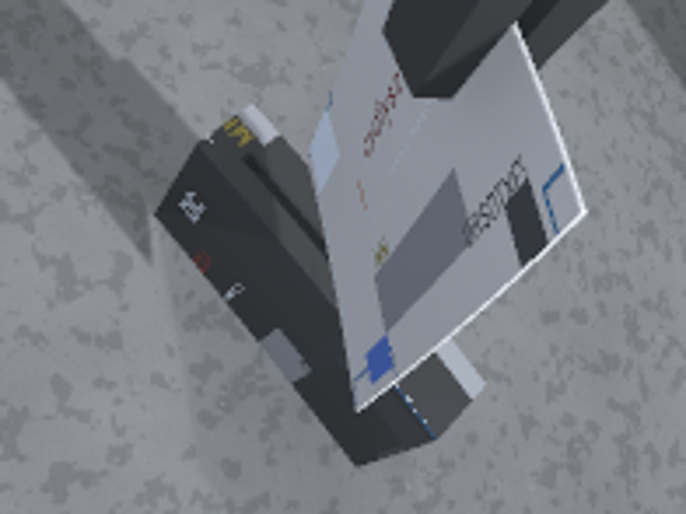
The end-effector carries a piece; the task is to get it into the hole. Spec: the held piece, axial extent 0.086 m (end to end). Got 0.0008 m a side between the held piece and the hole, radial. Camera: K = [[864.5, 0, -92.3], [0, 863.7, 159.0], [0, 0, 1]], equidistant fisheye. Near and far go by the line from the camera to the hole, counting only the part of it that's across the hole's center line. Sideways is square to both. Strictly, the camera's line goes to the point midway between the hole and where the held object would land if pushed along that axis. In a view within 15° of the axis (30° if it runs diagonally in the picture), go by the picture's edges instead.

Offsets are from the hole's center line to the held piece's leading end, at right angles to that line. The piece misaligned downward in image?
Yes
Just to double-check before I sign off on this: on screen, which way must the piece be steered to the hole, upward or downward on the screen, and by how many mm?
Upward, 4.3 mm
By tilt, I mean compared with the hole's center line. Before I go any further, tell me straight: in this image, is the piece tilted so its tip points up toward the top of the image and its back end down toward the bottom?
No
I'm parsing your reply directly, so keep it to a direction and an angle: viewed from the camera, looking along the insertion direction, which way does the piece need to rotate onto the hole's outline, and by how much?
counterclockwise 34°
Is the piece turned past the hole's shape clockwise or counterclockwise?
clockwise
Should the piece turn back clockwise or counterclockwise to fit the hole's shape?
counterclockwise
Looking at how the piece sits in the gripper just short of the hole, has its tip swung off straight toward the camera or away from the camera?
Its tip has swung 8° away from the camera.
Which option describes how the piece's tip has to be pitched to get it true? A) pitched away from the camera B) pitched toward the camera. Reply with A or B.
B
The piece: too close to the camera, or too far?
Too close
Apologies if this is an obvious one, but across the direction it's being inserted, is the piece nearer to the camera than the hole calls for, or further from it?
nearer
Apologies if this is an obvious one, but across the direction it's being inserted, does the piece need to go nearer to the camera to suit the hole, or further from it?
further
